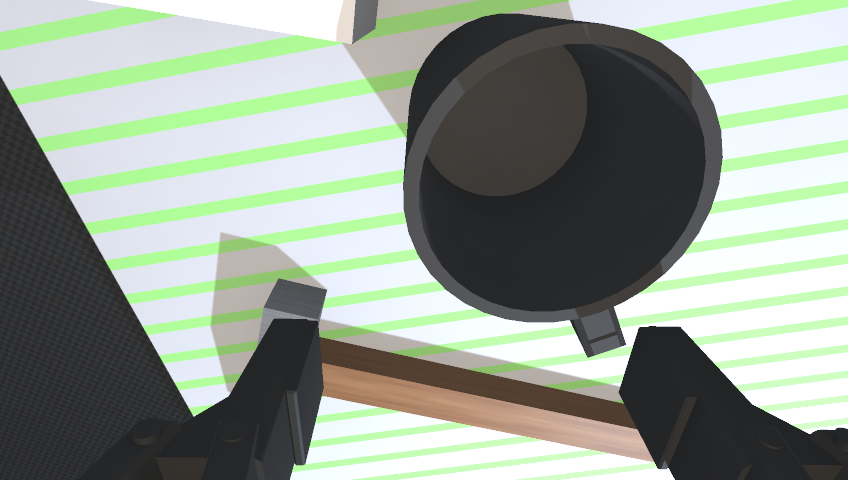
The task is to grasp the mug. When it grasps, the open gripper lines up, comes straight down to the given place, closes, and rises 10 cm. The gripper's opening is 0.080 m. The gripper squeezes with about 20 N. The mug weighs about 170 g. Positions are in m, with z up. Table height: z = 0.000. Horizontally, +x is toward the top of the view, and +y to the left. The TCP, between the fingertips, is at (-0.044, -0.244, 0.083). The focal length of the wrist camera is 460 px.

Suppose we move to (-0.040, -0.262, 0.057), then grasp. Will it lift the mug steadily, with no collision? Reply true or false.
true

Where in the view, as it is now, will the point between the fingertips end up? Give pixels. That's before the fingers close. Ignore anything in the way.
(523, 287)

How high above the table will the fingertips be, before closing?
0.057 m
